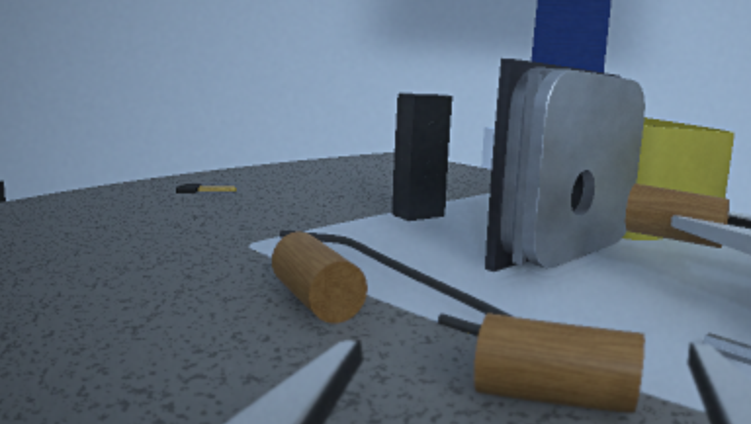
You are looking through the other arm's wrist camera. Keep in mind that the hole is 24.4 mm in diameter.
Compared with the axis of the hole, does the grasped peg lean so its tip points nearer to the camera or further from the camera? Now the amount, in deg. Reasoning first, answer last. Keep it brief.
If it were straight, the grasped peg would be seen about 66° from end-on
It's seen about 77° from end-on
Its tail end leans 77 - 66 = 11° further from the camera, so its tip points nearer to the camera
=> Nearer, 11°

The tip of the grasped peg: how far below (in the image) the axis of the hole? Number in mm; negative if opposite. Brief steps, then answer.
Tip at (632, 207), hole at (583, 193)
Gap along the axis ≈ 28.3 mm
Pushed straight in, it lands at (582, 197)
Its miss has a component of 3.8 px toward the bottom of the picture
Scale that way ≈ 1.94 px/mm
Offset = 3.8 / 1.94 = 2.0 mm
=> 2.0
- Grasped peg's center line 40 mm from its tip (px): (712, 221)
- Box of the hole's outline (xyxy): [570, 170, 594, 216]
